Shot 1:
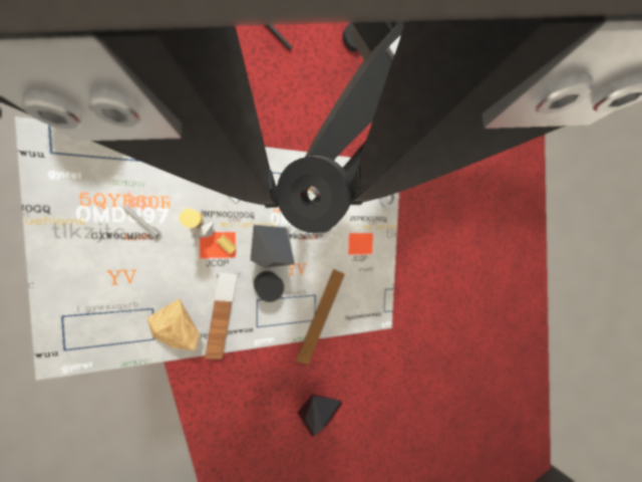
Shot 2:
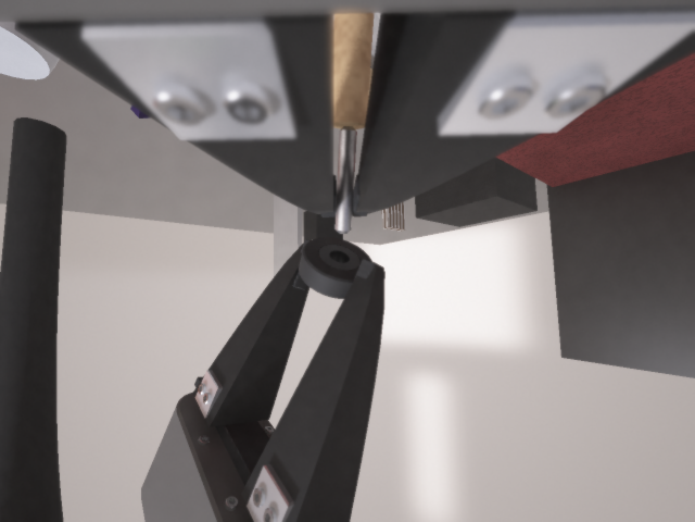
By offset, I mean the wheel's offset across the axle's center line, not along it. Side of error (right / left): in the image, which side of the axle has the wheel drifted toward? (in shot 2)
Left
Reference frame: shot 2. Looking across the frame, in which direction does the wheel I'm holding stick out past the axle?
To the left.
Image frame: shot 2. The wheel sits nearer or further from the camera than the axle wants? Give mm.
Further, 1.1 mm.
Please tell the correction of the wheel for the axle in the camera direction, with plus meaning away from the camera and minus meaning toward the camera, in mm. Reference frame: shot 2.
-1.1 mm
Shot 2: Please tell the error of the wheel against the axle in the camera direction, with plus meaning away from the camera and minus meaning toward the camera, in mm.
+1.1 mm
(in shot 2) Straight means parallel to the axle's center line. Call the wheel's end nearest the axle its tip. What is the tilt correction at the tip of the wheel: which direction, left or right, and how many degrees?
Left, 13°
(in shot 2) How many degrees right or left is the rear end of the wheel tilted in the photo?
13° left.
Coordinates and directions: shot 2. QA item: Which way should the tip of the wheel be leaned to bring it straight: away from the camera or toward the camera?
The tip should be leaned 17° away from the camera.
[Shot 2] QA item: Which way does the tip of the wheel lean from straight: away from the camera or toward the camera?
The tip leans 17° toward the camera.
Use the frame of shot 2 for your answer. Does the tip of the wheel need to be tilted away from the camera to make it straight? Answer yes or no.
yes
